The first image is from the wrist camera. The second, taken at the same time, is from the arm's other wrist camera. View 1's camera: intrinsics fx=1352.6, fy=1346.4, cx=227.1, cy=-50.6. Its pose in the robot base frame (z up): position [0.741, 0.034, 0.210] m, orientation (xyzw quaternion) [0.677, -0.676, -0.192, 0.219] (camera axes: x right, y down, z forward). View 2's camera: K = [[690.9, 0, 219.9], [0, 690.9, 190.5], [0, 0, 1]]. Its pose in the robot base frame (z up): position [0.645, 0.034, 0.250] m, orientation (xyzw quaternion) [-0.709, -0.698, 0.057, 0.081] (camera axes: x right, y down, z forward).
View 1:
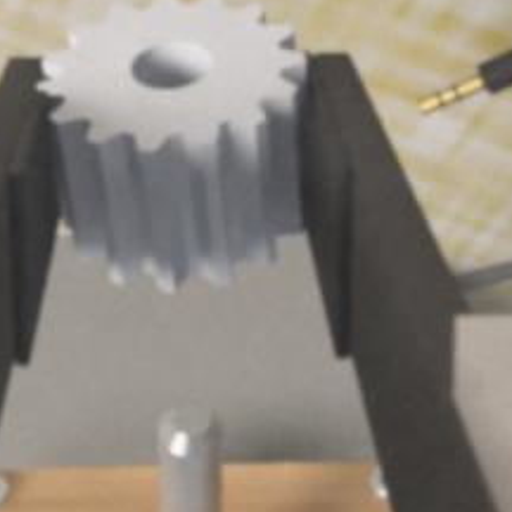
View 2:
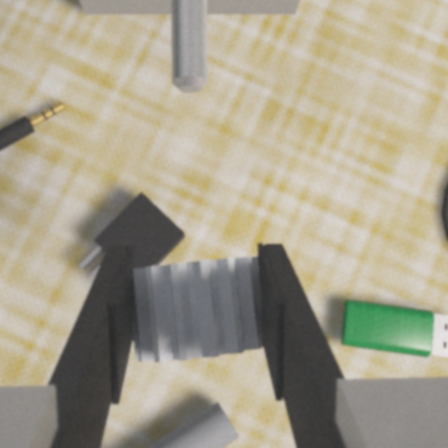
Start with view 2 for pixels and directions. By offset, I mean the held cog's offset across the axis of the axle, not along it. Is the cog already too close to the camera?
Yes

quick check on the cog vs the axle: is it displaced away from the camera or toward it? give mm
toward the camera, 0.7 mm
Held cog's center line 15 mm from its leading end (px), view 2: (199, 333)
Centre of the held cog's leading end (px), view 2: (192, 263)
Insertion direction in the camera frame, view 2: [-0.02, -0.98, 0.19]
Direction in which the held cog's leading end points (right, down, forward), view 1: [0.08, 0.86, 0.51]
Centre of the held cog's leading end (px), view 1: (188, 200)
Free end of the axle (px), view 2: (190, 89)
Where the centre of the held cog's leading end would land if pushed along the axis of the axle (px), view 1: (189, 424)
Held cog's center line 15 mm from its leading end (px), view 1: (174, 95)
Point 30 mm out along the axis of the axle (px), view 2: (191, 217)
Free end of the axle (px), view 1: (190, 420)
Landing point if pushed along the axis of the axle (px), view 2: (190, 88)

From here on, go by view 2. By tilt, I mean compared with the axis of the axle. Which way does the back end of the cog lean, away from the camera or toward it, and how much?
Away from the camera, 3.3 degrees.

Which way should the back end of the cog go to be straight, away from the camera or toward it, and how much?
Toward the camera, 3.3 degrees.

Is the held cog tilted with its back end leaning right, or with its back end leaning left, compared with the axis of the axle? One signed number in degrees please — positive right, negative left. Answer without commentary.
5.3
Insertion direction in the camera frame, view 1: [-0.01, 0.83, 0.56]

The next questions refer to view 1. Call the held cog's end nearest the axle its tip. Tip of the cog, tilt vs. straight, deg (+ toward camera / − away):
3.3°

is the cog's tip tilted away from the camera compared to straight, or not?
no
